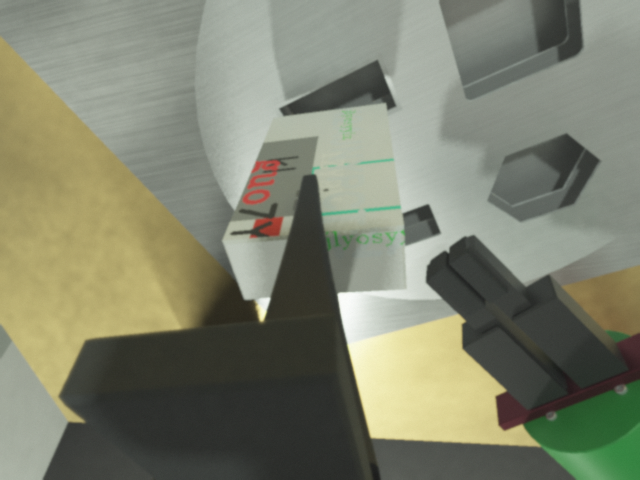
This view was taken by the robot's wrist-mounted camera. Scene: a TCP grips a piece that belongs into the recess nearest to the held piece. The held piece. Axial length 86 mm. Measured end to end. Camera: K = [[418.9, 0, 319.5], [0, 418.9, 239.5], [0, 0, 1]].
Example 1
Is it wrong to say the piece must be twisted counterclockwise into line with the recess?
No
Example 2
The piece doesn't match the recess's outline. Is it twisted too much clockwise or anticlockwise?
clockwise
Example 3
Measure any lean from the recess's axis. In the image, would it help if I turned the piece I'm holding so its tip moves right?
No
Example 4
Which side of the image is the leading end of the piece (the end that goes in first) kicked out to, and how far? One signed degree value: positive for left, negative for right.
-3°
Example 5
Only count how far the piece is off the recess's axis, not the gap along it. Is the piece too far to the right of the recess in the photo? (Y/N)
N
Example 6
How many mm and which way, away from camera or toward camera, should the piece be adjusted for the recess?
4.1 mm toward the camera.
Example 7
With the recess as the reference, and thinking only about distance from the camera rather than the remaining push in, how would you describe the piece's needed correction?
Closer to the camera
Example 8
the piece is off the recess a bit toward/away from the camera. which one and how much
away, 4.1 mm
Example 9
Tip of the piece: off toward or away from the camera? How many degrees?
Away, 5°
